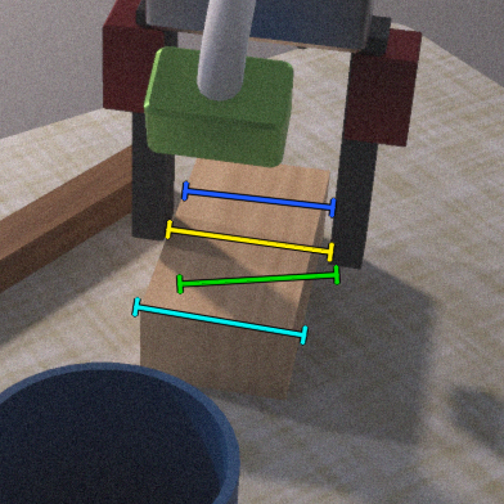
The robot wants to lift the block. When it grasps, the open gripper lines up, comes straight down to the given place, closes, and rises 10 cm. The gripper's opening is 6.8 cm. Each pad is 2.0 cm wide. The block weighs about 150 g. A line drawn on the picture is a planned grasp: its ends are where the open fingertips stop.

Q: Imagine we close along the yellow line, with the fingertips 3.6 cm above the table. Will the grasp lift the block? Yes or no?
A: No
